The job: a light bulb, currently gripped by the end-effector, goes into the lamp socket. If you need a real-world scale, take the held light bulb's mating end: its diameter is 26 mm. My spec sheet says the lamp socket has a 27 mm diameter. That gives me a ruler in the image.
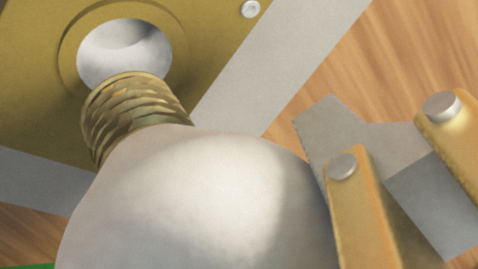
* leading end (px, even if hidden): [128, 111]
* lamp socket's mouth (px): [124, 59]
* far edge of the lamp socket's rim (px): [132, 96]
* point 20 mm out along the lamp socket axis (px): [134, 104]
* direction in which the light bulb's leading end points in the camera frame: [-0.30, -0.45, 0.84]
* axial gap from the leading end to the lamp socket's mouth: 16.9 mm
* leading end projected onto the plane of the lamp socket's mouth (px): [120, 74]
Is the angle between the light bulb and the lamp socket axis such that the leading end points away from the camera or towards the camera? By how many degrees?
away, 5 degrees
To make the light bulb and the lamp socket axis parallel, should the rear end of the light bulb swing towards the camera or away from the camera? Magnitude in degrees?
away, 5 degrees
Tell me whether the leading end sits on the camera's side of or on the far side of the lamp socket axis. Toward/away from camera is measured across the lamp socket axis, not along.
far side
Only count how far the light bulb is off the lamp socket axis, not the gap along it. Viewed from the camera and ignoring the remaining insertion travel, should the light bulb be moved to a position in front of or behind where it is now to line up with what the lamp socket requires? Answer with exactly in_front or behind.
in_front
